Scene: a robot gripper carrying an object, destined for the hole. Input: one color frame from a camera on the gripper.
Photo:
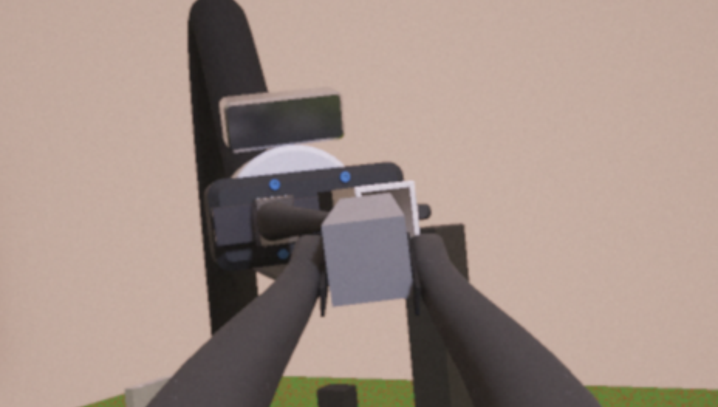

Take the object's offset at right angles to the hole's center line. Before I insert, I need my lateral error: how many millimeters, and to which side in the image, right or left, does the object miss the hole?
8.6 mm, left
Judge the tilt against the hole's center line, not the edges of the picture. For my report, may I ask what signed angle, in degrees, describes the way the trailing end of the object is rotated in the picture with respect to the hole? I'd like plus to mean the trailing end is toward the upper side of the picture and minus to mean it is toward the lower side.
-4°
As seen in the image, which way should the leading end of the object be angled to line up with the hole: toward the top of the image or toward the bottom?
bottom
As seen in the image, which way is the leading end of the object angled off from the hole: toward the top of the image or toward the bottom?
top
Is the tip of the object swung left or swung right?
It's swung right.
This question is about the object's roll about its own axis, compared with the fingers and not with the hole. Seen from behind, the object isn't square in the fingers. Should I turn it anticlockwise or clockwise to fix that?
clockwise
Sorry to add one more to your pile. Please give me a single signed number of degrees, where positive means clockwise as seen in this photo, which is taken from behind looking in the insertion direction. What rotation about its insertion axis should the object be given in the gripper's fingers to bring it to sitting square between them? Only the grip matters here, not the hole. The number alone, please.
6
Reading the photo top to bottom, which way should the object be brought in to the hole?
Toward the top
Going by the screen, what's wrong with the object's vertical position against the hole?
It's low
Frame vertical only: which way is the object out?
Toward the bottom
